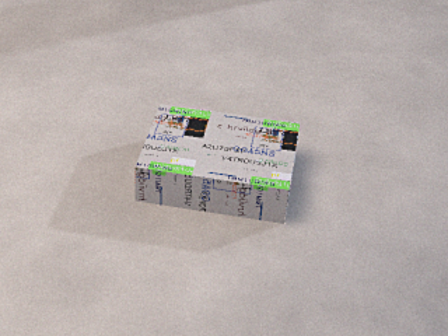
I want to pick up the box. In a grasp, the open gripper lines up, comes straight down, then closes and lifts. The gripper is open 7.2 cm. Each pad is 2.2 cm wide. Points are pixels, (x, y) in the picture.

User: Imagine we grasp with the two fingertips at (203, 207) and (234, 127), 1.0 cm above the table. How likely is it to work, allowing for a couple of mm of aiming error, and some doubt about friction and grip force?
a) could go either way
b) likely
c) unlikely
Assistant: b
